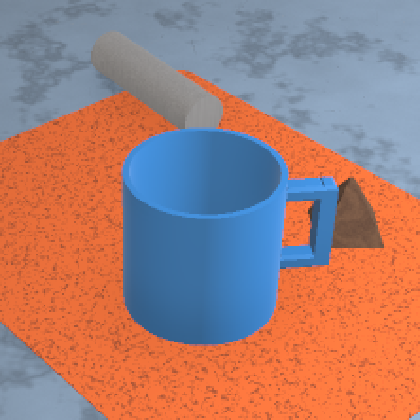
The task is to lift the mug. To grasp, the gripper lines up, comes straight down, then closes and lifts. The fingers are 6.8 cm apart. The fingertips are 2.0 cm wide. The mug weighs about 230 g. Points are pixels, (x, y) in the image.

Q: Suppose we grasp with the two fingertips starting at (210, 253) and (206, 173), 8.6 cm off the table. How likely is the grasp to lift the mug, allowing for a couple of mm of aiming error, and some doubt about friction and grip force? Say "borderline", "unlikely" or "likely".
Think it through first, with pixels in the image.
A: Way in: clear.
Between the pads: nothing. They close 0.2 cm short of it.
Answer: unlikely
